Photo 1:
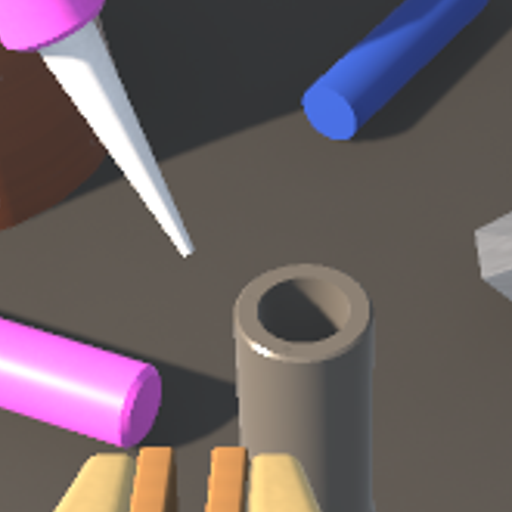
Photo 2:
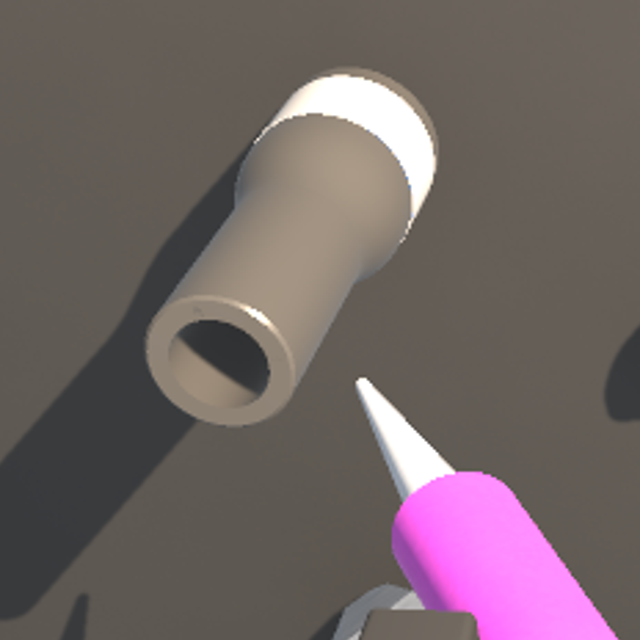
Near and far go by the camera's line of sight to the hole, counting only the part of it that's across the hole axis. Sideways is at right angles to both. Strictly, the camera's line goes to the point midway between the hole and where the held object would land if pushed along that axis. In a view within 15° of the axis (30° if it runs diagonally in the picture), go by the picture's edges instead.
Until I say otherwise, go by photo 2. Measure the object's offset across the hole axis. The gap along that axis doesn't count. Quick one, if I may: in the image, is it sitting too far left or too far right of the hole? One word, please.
right
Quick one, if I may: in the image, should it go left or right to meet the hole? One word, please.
left
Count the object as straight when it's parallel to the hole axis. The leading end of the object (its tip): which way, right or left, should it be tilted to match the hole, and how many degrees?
Right, 24°
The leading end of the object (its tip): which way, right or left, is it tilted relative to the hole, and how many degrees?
Left, 24°
